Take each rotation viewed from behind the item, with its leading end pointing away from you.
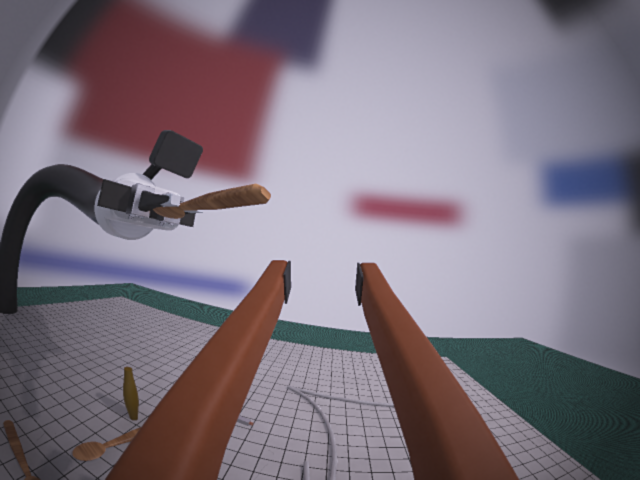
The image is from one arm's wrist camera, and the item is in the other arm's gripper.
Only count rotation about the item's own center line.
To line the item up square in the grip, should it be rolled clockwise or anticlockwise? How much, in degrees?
Clockwise, 18°
